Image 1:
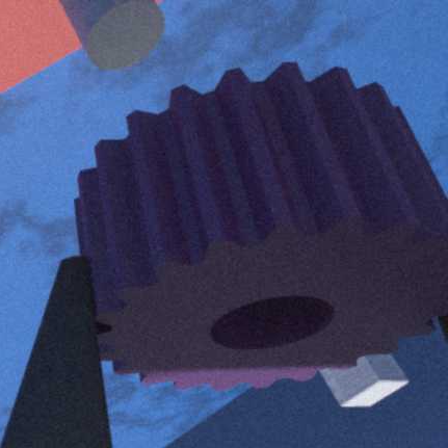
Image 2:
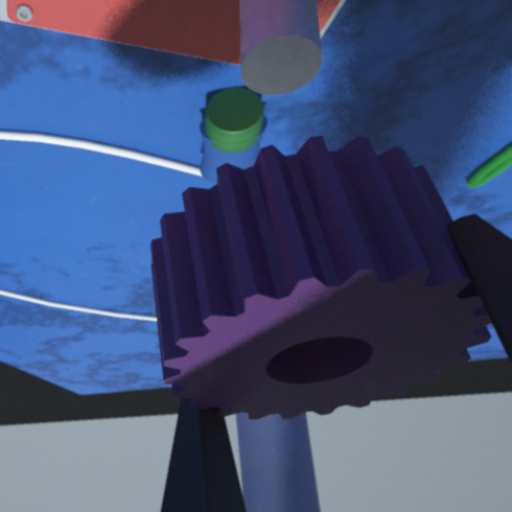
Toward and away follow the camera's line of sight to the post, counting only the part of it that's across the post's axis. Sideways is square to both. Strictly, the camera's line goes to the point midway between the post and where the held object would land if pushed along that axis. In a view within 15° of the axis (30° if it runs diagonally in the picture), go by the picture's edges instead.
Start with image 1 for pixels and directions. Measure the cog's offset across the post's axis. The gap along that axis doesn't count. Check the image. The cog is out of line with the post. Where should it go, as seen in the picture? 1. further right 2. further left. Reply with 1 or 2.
2

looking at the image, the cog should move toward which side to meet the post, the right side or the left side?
the left side

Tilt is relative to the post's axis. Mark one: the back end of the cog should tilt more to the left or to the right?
right

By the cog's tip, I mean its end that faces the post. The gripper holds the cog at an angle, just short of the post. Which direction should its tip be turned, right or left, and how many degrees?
Left, 12 degrees

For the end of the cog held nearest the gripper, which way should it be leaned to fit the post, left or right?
right
